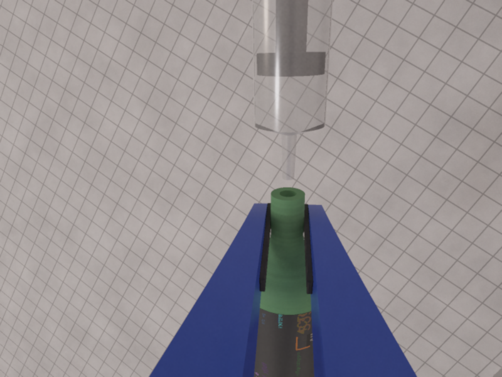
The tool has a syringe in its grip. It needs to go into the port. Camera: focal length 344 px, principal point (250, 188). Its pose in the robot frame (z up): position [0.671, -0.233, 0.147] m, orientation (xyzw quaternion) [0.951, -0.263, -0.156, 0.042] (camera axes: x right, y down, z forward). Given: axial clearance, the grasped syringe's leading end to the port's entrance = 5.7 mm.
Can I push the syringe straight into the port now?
Yes. It's lined up and straight, so guide it straight in.
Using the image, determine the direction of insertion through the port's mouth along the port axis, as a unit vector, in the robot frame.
[-0.55, -0.80, -0.21]
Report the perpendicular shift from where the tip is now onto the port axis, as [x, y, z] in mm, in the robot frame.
[0.0, 0.0, 0.0]
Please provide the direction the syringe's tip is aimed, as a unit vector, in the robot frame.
[-0.55, -0.80, -0.21]
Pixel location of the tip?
(288, 178)
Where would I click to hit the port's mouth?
(287, 193)
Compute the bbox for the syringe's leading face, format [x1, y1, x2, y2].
[282, 176, 294, 180]
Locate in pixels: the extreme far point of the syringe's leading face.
(288, 176)
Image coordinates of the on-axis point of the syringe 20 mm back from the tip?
(289, 118)
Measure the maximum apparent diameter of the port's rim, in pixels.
17
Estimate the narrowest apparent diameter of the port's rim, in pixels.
7
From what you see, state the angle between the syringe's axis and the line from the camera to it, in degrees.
70
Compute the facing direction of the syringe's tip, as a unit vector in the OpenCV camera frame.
[0.02, 0.93, 0.38]
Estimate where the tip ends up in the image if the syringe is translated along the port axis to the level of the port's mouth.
(287, 193)
